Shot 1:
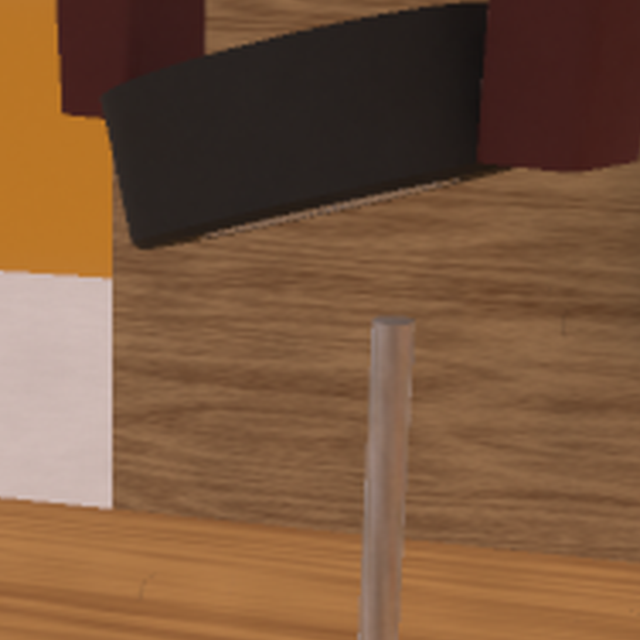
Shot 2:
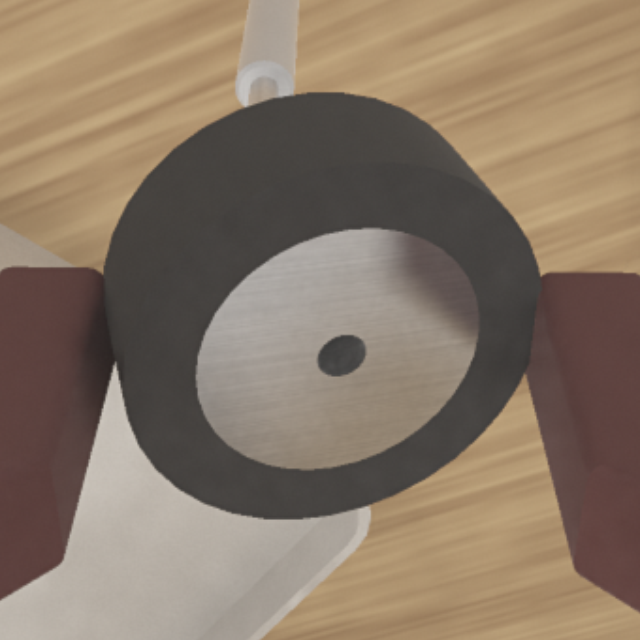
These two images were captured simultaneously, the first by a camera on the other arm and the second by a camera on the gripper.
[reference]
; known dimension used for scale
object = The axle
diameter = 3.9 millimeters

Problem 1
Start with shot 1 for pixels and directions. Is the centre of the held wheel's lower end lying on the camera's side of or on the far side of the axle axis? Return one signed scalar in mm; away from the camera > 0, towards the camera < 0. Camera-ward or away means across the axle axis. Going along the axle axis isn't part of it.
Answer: 0.5

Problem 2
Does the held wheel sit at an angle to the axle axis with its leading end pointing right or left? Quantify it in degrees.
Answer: right, 14 degrees

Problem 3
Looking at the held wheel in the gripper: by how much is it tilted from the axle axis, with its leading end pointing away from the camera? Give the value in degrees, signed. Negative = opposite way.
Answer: -10

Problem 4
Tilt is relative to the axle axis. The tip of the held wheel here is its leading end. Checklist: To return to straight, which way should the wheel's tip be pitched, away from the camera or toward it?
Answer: The tip should be pitched 10° away from the camera.
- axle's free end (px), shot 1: (393, 320)
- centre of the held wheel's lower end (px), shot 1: (329, 209)
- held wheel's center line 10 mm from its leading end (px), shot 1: (307, 97)
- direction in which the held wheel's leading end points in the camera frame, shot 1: [0.21, 0.97, 0.16]
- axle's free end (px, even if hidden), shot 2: (247, 237)
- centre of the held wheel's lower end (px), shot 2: (297, 265)
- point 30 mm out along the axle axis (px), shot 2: (224, 440)
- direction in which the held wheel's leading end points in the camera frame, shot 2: [-0.27, -0.46, 0.85]
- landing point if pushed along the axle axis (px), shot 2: (299, 211)
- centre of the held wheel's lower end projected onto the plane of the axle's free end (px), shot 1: (325, 317)
